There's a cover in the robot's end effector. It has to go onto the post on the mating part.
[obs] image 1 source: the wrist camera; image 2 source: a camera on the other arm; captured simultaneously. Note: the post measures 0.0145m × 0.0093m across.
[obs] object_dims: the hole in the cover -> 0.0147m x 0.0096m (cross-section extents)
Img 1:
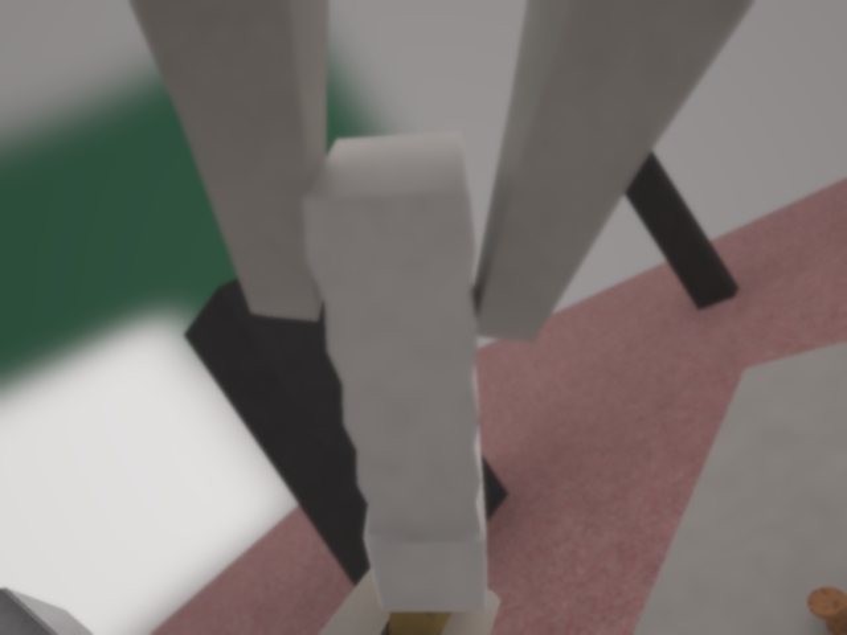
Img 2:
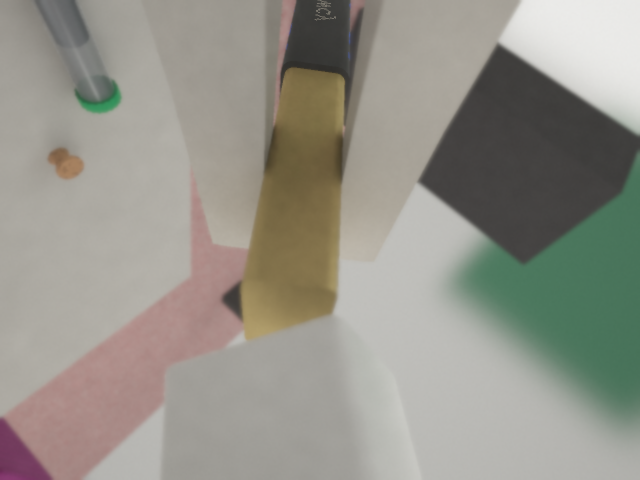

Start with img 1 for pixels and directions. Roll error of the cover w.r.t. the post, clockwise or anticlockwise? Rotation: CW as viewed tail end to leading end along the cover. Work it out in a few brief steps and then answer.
Across its leading end, its midline runs from [385, 546] to [483, 545]
Matched to the post, that would run from [393, 526] to [479, 567]
So it's rolled about 28° anticlockwise
So: Anticlockwise
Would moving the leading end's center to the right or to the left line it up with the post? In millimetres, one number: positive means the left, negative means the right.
-1.5
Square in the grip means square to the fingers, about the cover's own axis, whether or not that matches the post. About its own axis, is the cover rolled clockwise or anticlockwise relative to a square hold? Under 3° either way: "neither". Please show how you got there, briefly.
Across its leading end, its midline runs from [385, 546] to [483, 545]
Square in the fingers, that would run from [385, 547] to [483, 544]
So it's rolled about 1° clockwise
So: neither
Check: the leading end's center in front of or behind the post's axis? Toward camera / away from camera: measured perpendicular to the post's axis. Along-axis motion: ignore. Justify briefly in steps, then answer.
Img 1: leading end at [434, 546], post at [437, 568]
Img 2: leading end at [297, 371], post at [286, 319]
Let g be the gap along the axis, d the offset away from img 1's camera, and s the offset to the right in img 1
s ≈ -1.5 mm
In img 1 it looks 3.0 mm out along the axis: 0.41 g + 0.91 d + 0.02 s = 3.0
In img 2 it looks 4.9 mm out along the axis: 0.9 g + 0.43 d + 0.1 s = 4.9
Solving: g = 5.1 mm, d = 1.0 mm
So: Behind
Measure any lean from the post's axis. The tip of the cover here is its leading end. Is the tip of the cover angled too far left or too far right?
Too far right
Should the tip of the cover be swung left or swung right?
It should be swung left.
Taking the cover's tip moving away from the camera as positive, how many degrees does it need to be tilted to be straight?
4°
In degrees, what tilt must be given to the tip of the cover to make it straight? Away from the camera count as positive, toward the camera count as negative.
+4°
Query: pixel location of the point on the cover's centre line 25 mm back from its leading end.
[422, 440]
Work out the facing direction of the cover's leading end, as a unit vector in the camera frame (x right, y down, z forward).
[0.07, 0.82, 0.57]
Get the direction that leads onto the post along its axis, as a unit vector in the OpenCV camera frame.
[-0.11, 0.74, 0.66]
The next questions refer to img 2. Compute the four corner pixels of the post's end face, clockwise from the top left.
[240, 278], [340, 289], [321, 350], [244, 342]
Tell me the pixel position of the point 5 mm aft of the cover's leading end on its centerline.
[304, 424]
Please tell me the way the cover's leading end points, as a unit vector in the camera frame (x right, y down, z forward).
[-0.16, -0.80, 0.57]
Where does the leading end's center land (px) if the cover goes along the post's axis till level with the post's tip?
[301, 323]
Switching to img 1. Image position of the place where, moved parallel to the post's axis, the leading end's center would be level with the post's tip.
[430, 560]
